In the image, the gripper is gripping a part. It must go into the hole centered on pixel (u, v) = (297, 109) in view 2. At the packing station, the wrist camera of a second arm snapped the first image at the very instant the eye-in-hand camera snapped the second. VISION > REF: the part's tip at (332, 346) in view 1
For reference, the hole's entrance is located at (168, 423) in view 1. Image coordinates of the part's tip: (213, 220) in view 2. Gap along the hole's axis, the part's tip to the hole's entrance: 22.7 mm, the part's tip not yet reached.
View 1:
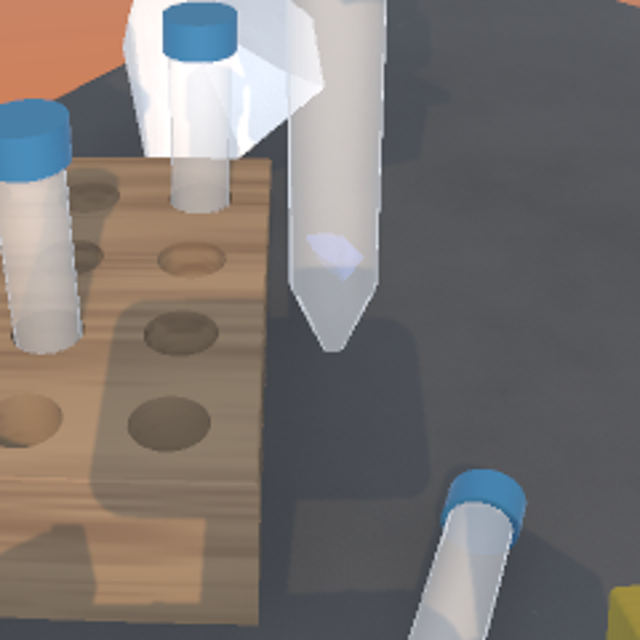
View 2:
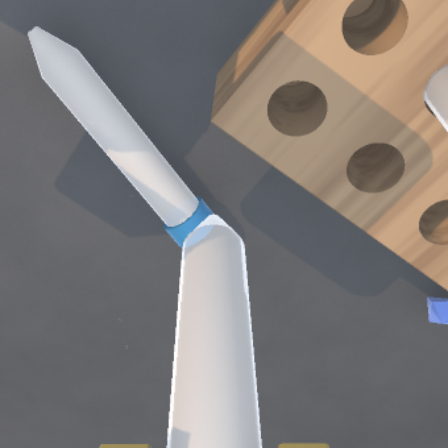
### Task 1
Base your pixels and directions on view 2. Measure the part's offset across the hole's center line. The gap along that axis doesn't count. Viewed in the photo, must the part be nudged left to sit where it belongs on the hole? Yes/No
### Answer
No
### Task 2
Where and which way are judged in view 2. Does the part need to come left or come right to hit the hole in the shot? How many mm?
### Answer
Right, 23 mm
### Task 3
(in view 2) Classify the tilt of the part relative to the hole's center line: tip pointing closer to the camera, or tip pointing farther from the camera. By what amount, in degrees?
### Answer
1° farther
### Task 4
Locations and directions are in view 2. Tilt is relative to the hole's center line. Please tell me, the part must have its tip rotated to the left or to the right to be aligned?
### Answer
To the right.
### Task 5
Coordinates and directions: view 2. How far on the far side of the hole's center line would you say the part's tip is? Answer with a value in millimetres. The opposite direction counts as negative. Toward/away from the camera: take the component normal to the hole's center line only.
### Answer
21
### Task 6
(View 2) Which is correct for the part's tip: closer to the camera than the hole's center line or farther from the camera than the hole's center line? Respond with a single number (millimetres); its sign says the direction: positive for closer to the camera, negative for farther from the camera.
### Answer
-21
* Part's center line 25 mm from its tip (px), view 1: (333, 223)
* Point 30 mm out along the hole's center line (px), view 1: (161, 296)
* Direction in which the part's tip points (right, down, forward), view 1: [-0.03, 0.77, 0.64]
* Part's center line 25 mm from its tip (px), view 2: (213, 281)
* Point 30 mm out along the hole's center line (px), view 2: (307, 159)
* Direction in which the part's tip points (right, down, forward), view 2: [0.00, -0.47, 0.88]
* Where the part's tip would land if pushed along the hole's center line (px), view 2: (217, 177)
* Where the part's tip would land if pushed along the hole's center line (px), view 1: (326, 440)
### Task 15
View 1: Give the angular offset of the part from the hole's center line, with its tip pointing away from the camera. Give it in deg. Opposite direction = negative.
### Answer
-2
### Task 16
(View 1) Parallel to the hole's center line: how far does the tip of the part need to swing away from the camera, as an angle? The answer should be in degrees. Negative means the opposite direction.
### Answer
2
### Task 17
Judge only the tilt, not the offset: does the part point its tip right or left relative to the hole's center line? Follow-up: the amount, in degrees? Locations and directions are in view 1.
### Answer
2° right
